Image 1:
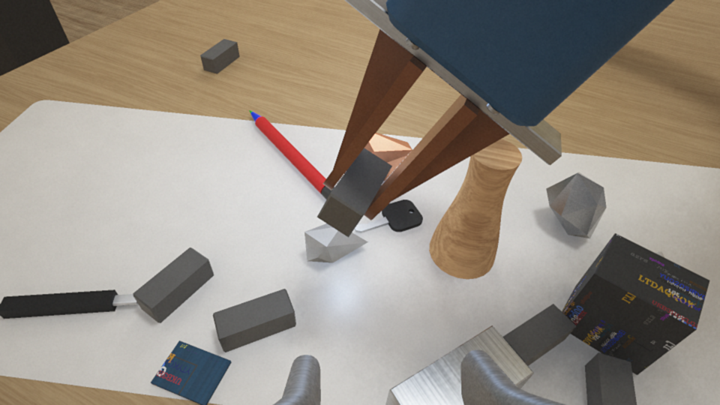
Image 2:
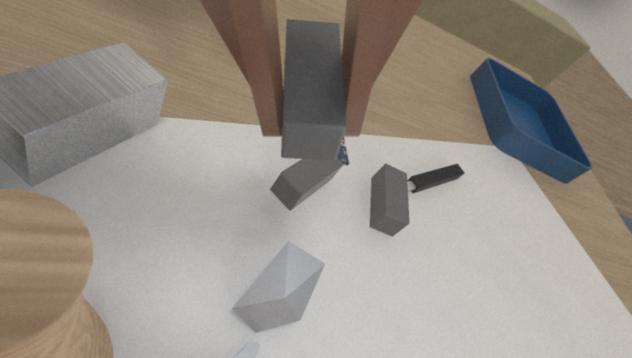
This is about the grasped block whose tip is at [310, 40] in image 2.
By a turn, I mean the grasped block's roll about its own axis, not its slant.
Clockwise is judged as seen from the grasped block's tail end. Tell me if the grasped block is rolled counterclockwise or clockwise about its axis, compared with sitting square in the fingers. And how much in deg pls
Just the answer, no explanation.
Clockwise, 6°
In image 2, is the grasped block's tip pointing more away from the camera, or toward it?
Away
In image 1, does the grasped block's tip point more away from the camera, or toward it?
Toward
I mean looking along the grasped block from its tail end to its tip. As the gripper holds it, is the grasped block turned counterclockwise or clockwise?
Clockwise
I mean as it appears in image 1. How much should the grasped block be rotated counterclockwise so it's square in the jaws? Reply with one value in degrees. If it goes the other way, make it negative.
-6
